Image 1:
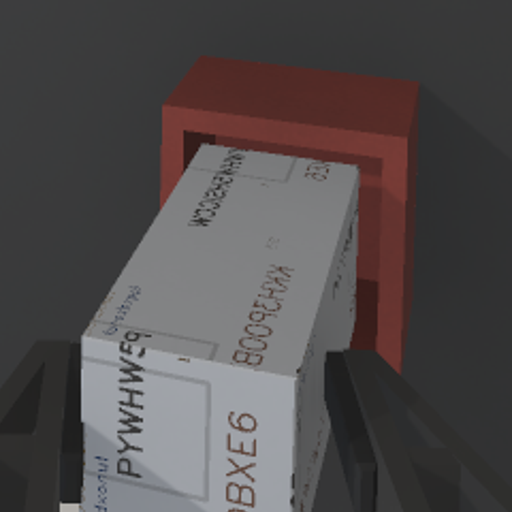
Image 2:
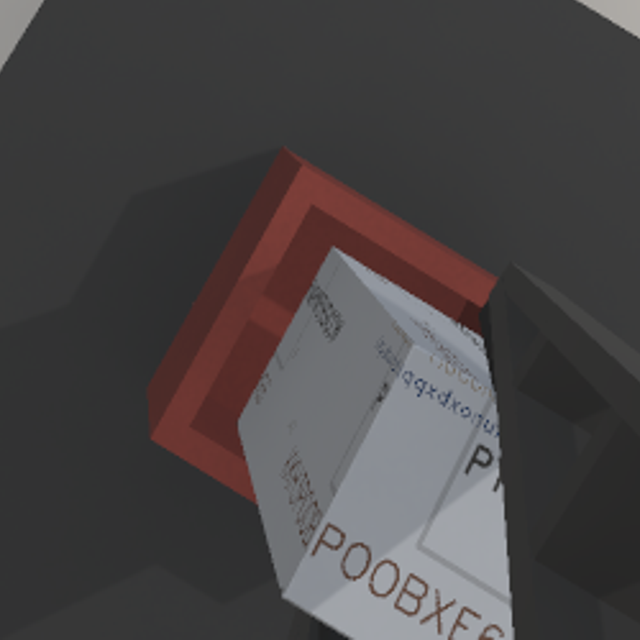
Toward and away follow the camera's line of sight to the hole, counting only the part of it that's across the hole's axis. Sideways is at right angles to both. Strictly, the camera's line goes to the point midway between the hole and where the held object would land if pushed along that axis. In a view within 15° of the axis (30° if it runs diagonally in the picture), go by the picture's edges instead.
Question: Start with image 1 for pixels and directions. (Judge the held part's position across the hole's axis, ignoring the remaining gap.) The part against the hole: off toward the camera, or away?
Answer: toward the camera
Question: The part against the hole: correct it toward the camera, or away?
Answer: away
